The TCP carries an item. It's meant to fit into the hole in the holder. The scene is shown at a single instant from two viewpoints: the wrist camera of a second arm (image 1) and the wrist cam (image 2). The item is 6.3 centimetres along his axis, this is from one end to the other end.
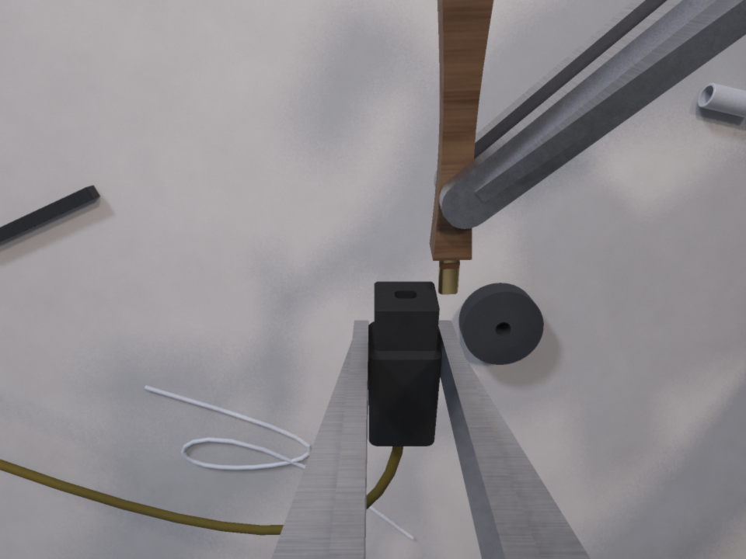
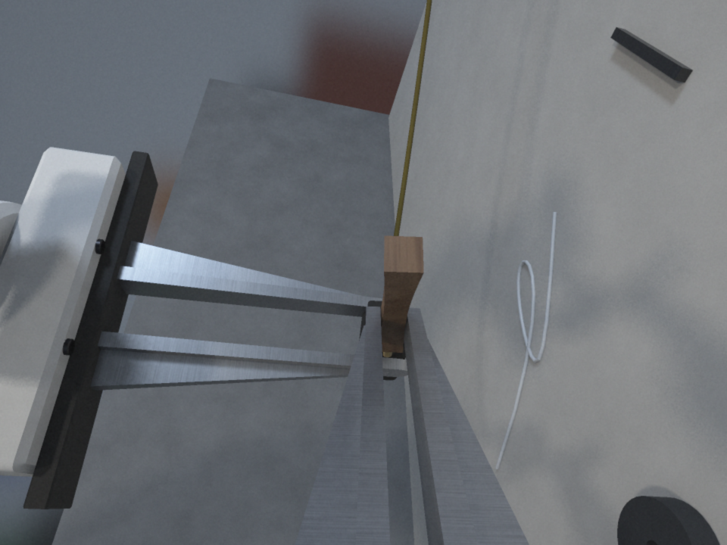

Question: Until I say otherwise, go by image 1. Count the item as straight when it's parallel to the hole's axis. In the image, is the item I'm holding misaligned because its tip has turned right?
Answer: Yes

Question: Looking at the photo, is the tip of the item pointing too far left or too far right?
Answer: It's pointing too far right.

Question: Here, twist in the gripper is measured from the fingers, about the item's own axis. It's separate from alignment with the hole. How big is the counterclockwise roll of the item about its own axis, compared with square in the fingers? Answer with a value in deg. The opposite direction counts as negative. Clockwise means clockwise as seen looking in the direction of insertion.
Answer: 0

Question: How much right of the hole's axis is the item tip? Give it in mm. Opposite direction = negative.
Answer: 10.2

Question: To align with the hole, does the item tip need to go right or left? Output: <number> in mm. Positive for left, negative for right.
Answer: 10.2

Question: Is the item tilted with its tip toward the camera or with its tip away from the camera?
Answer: It's tilted 2° with its tip away from the camera.

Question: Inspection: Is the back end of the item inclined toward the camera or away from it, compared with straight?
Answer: The back end is inclined 2° toward the camera.
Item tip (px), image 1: [447, 291]
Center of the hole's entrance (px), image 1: [405, 294]
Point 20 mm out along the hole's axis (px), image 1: [408, 219]
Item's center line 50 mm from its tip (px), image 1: [460, 73]
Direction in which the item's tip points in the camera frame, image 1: [0.03, 0.85, 0.53]
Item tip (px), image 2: [387, 350]
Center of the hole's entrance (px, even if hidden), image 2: [387, 321]
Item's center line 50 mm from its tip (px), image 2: [399, 281]
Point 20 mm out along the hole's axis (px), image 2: [393, 299]
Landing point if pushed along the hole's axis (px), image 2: [387, 351]
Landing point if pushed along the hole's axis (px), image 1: [447, 294]

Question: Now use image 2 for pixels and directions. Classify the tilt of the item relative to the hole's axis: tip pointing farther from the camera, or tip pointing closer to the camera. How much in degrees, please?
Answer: Closer, 1°

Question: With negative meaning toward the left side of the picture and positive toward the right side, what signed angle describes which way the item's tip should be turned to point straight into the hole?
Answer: -2°

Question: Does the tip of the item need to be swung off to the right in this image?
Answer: No.
